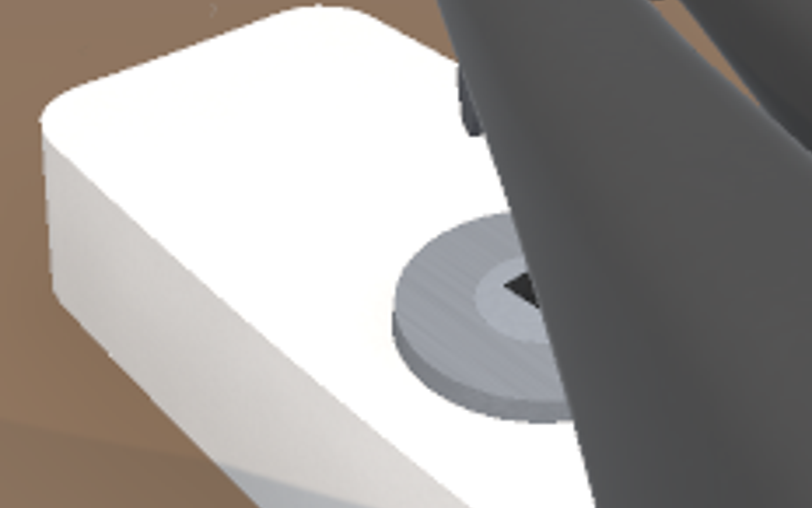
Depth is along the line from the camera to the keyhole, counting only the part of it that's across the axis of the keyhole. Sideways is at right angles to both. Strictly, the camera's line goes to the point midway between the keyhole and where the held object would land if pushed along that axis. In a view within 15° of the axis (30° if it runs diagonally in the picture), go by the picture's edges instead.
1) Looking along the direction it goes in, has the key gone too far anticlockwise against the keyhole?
No
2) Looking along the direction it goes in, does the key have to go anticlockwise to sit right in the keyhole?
Yes
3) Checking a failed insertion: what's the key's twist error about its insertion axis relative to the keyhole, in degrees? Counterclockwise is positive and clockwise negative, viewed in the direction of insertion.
-27°
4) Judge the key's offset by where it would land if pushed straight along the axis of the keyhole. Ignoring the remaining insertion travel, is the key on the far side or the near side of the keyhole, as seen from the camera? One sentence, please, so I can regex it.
It is on the near side.
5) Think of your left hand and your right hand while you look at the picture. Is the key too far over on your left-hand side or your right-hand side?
It's too far over on the left-hand side.
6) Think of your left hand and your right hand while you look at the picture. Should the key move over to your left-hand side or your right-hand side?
It should move over to the right-hand side.
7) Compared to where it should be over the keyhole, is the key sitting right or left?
left
